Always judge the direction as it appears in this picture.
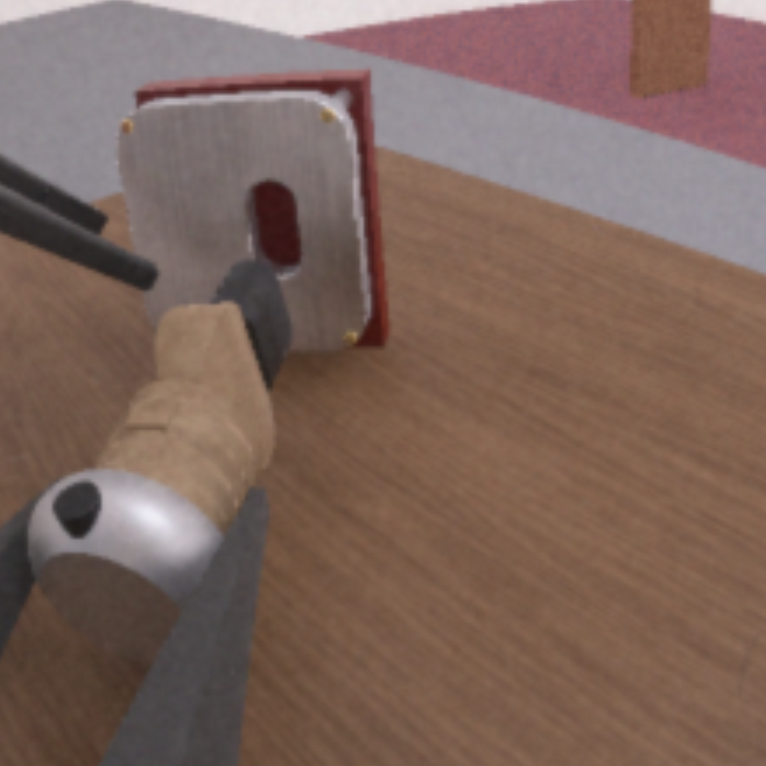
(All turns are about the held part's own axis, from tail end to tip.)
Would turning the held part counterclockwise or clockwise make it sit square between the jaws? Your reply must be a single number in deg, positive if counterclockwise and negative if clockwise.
-5

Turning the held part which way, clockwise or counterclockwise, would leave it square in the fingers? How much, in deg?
Clockwise, 5°
